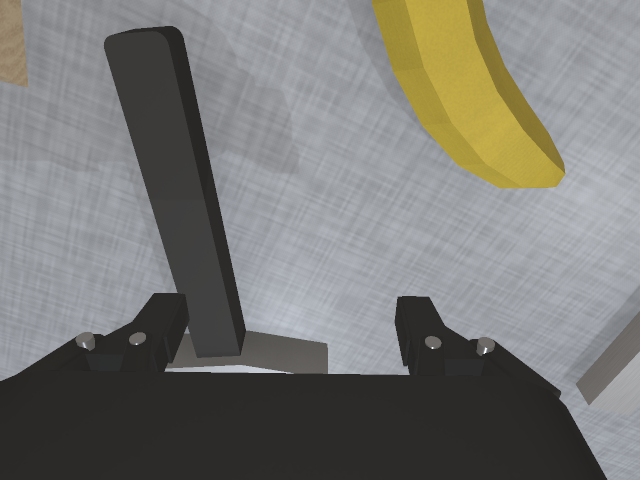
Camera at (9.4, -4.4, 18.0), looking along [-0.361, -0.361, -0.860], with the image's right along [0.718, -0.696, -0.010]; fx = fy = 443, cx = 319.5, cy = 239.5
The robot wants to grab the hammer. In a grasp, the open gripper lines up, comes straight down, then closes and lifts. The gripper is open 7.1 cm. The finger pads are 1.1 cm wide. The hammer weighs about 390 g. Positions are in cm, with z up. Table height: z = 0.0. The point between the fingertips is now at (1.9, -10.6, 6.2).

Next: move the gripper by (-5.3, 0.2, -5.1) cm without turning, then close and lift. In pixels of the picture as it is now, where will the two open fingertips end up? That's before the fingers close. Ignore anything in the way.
(144, 295) and (291, 297)

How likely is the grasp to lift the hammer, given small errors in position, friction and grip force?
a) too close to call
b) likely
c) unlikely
b

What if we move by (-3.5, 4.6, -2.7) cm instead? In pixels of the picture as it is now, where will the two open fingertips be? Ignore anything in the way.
(55, 243) and (239, 245)

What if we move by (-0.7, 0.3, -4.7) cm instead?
(201, 241) and (364, 243)

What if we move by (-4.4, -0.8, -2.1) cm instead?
(153, 342) and (320, 344)

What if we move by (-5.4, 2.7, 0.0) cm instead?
(38, 344) and (233, 347)
